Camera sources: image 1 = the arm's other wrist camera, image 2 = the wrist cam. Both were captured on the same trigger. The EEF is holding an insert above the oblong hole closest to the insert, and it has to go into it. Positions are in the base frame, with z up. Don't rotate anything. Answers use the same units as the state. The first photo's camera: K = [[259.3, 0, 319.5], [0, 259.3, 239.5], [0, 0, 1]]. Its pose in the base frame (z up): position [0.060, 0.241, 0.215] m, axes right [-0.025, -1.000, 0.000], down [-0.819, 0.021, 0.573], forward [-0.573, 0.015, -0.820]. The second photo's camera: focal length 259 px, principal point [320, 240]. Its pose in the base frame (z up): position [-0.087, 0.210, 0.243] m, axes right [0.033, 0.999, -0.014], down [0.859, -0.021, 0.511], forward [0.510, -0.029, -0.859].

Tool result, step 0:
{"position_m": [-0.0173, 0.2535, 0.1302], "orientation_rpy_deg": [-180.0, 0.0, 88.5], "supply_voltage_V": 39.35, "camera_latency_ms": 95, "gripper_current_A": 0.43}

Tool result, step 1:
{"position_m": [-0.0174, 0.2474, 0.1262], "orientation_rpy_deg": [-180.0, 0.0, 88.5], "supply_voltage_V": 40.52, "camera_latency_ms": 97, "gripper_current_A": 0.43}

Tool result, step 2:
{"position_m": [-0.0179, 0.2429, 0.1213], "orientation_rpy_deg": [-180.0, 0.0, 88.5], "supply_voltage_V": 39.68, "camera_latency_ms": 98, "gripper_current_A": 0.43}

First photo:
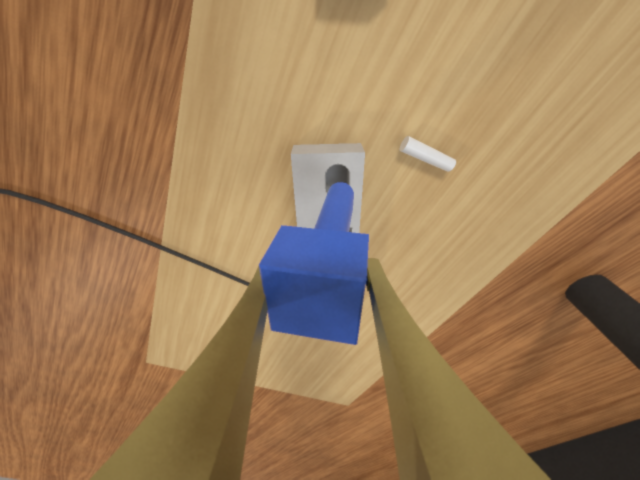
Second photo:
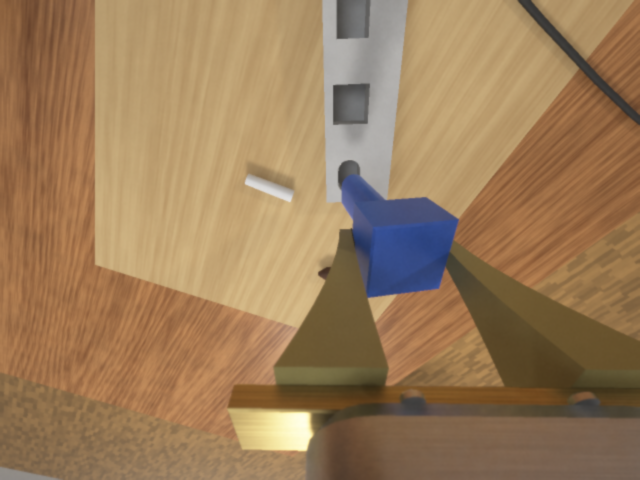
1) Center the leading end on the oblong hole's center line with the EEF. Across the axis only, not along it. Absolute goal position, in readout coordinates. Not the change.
[-0.0189, 0.2432, 0.1213]

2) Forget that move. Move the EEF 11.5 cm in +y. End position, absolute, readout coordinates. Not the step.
[-0.0179, 0.3579, 0.1213]

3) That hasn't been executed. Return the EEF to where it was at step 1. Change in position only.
[0.0005, 0.0045, 0.0049]
